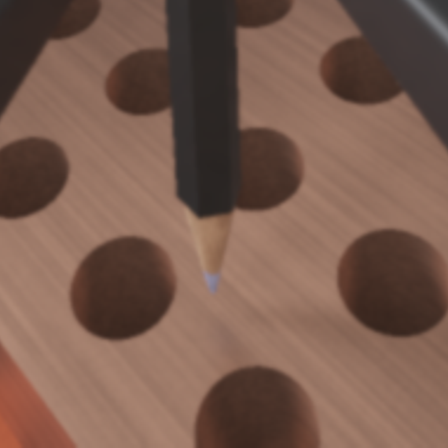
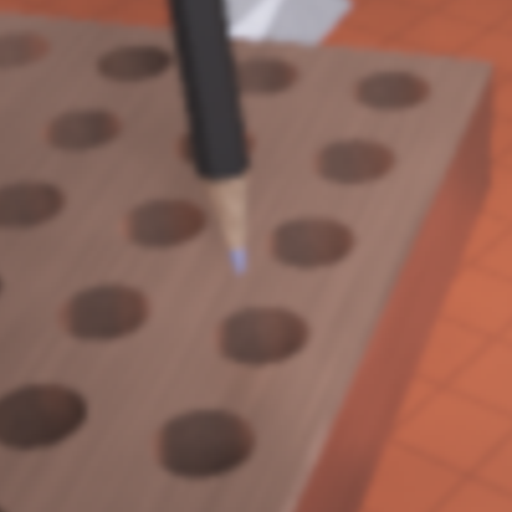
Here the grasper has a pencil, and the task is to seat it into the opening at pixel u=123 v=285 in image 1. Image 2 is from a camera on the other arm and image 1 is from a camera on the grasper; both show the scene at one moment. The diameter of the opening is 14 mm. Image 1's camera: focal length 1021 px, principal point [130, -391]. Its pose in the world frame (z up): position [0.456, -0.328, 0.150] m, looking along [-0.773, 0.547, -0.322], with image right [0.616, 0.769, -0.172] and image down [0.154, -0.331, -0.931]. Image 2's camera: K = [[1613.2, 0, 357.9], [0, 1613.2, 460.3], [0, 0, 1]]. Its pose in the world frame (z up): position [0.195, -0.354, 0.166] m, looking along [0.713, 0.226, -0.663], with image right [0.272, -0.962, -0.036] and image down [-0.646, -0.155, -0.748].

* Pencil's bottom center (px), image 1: [213, 290]
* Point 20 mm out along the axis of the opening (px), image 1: [94, 168]
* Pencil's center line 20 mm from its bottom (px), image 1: [207, 166]
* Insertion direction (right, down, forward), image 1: [0.17, 0.93, 0.32]
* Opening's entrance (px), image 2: [260, 334]
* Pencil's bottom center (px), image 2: [239, 271]
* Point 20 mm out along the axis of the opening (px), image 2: [249, 216]
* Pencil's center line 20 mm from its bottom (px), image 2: [219, 146]
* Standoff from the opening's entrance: 0.28 cm
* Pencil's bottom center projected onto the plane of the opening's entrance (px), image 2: [241, 286]
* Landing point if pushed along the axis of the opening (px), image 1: [216, 305]
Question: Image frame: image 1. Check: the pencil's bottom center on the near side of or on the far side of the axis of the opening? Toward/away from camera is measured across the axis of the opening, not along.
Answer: Near side
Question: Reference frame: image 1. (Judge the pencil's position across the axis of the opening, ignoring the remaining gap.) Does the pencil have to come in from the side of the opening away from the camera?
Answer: No
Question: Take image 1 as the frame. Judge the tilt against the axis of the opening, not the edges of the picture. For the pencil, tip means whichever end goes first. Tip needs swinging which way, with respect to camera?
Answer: Toward the camera.
